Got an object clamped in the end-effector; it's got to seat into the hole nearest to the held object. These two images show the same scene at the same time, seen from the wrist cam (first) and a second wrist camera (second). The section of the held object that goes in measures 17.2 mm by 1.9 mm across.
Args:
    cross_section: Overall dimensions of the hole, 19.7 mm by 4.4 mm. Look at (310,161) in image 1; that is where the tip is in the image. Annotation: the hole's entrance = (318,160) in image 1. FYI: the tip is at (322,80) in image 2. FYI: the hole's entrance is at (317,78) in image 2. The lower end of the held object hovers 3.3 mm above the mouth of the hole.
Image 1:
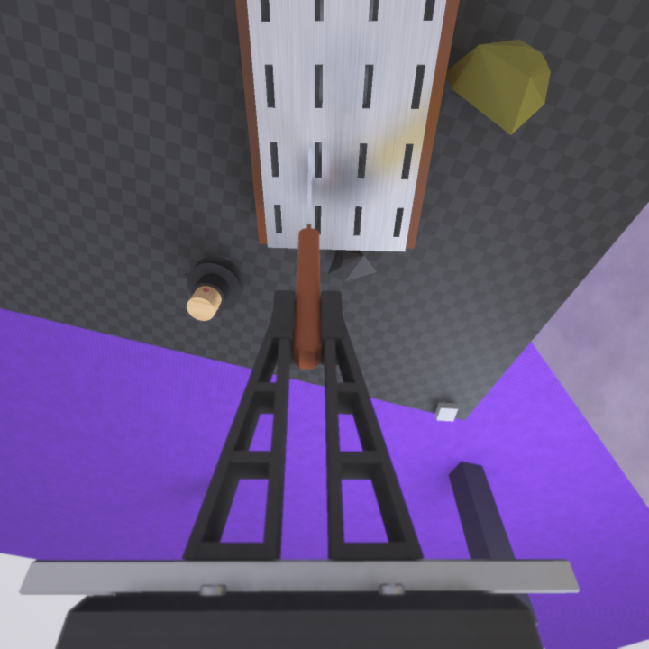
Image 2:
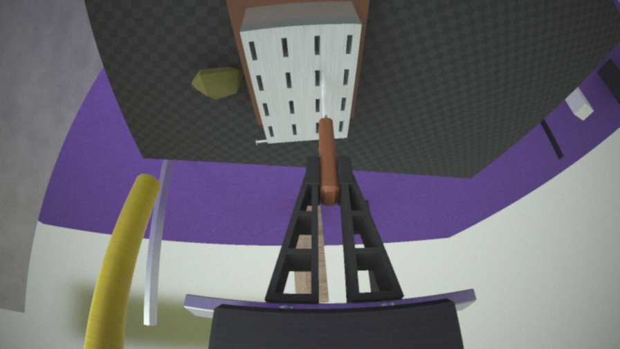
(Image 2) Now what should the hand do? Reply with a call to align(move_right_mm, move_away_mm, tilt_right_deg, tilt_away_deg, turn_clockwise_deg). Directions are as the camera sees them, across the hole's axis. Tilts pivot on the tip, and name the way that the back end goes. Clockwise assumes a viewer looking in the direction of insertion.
align(-4.5, -0.6, 2, 16, -1)
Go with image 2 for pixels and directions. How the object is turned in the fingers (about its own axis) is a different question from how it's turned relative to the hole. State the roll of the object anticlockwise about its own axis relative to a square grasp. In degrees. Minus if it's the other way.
0
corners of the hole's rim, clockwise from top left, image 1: (314,142), (322,142), (321,177), (314,177)
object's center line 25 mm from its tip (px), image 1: (309,183)
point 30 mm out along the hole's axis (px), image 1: (314,172)
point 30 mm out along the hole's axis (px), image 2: (320,101)
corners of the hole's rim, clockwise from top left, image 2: (314,70), (319,70), (319,86), (315,86)
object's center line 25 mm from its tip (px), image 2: (323,93)
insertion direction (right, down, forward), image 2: [-0.08, -0.87, 0.48]
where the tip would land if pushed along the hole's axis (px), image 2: (322,78)
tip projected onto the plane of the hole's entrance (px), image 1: (310,160)
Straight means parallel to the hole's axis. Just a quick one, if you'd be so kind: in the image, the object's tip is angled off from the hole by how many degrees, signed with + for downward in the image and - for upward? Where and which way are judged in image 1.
-16°
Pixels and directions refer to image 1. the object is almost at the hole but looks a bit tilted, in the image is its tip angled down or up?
its tip is angled up.
